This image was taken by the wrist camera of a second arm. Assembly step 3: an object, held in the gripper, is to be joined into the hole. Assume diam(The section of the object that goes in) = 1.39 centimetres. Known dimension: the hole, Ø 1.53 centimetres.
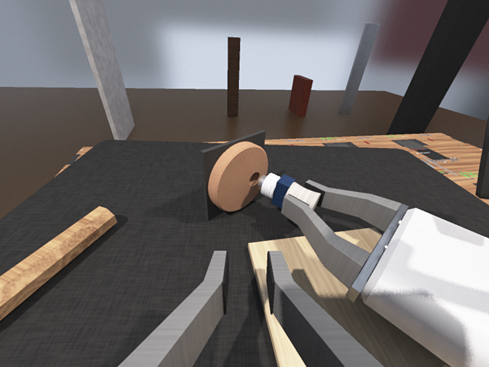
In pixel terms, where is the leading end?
[260, 180]

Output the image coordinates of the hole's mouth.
[254, 179]

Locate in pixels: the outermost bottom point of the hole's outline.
[251, 185]

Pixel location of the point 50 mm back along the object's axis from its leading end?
[305, 202]

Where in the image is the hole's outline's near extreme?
[251, 177]

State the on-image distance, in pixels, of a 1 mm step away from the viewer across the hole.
0.5

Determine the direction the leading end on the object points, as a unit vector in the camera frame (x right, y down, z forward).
[-0.82, -0.41, 0.39]

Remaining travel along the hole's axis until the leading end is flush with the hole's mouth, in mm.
5 mm

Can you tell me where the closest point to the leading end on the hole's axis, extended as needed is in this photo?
[258, 181]

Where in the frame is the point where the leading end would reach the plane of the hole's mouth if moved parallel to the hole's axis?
[257, 178]

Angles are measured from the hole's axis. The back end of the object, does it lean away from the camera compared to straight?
Yes

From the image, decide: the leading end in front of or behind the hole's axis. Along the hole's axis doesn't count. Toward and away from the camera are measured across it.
Behind

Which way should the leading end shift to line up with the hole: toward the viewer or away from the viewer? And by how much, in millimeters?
Toward, 5 mm
